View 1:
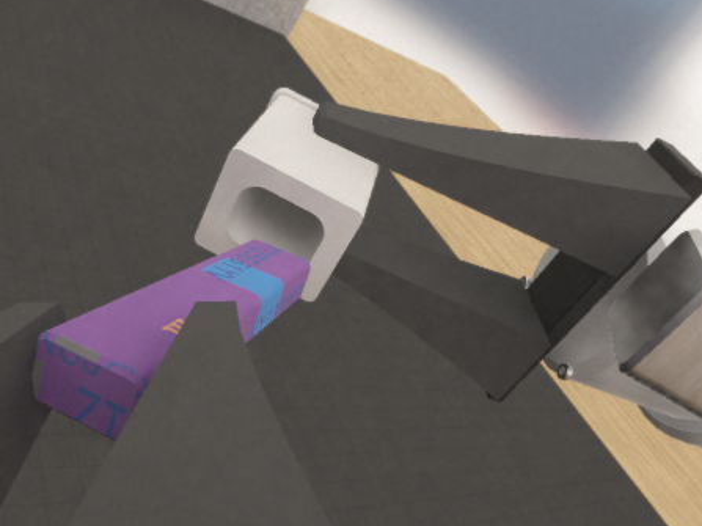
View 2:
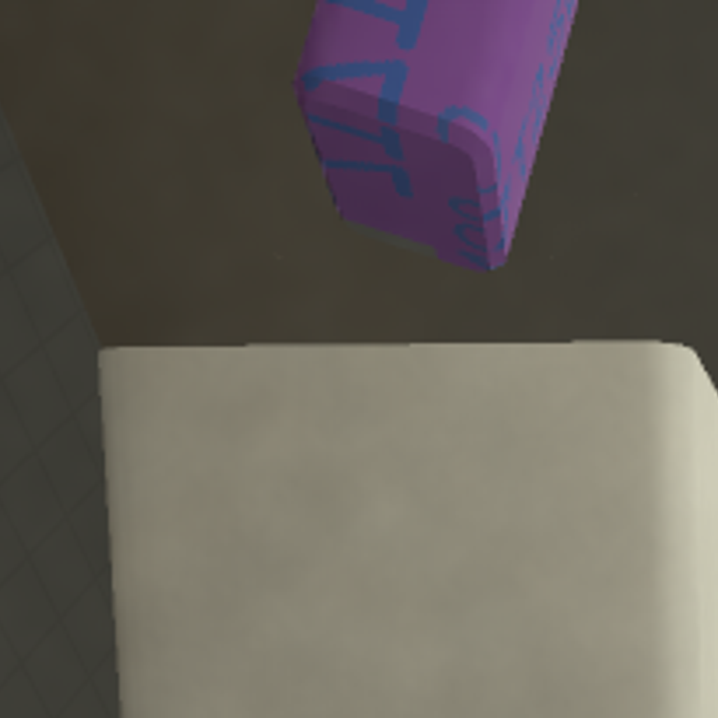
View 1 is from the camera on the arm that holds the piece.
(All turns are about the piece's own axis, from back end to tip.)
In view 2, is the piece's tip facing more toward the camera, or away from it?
Toward

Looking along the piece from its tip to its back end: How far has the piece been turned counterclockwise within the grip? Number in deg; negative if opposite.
20

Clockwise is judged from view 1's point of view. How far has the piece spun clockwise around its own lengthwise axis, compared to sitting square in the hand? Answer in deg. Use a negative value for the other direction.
20

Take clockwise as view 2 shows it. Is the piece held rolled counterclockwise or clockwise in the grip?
Counterclockwise

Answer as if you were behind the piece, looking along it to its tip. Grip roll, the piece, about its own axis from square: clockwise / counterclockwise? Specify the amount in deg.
Clockwise, 20°
